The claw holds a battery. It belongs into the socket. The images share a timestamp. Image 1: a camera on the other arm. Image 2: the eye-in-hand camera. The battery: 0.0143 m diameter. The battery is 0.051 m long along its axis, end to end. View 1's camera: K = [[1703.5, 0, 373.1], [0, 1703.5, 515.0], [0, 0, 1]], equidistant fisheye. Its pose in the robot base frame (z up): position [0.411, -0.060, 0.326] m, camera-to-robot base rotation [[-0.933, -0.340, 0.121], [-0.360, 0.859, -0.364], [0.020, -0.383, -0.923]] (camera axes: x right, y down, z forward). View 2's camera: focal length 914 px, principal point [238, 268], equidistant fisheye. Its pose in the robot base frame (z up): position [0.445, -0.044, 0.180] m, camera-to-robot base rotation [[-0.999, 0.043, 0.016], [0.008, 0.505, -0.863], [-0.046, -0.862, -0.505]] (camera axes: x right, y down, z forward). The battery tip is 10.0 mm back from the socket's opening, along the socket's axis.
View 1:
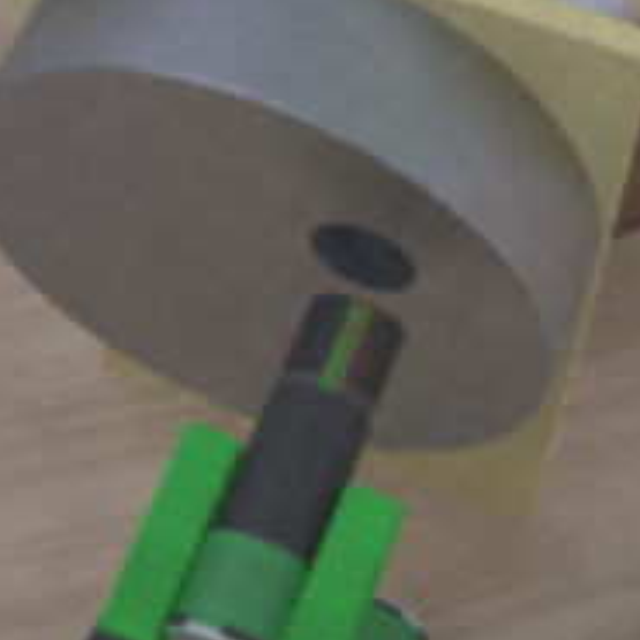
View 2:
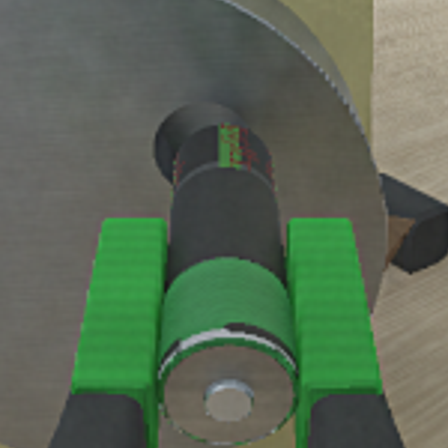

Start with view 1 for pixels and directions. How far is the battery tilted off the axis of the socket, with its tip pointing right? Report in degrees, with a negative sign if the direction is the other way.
-1.3
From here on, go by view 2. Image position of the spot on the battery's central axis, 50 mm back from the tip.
[228, 396]
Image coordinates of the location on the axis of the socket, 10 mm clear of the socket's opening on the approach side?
[201, 176]
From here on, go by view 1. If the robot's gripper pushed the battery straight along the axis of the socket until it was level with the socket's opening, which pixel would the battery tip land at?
[384, 261]
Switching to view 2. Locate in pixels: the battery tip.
[223, 168]
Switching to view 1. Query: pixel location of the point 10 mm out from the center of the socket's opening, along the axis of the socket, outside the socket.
[335, 316]
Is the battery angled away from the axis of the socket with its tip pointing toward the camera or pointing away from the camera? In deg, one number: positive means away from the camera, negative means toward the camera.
-2.5
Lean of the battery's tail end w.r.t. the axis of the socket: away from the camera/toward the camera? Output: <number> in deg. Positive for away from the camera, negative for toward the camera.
+2.5
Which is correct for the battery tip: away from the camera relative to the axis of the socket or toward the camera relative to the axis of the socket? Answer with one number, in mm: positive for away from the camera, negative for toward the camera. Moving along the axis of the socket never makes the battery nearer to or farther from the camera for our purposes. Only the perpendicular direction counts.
-2
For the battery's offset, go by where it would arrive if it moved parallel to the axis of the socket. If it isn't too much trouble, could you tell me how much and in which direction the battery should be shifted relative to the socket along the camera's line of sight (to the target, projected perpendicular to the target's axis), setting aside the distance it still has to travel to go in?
2 mm away from the camera
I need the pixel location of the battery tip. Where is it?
[358, 320]
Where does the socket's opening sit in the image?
[362, 258]
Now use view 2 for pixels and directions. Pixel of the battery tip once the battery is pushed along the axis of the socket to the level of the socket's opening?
[224, 142]
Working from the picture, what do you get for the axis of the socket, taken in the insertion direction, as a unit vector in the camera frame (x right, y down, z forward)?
[-0.01, -0.51, 0.86]
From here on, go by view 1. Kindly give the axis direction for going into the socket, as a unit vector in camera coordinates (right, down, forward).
[0.36, -0.86, 0.36]
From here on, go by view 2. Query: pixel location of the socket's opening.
[203, 149]
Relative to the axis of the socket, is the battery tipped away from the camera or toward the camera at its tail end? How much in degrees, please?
Away, 2.6°
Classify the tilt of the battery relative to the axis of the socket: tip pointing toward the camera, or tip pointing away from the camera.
Toward
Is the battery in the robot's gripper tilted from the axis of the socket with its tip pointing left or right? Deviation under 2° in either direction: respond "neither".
neither
